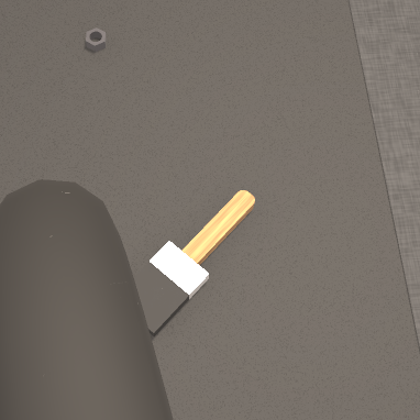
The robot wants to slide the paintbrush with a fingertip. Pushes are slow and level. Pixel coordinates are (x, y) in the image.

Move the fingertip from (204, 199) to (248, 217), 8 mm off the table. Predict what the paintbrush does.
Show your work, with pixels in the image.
In the image, it goes mostly right.
The center of mass is at (183, 265).
The push's line passes above the center of mass.
Pushing right, above the center of mass, turns it clockwise.
Answer: It slides, and turns clockwise by about 15° (seen from above).
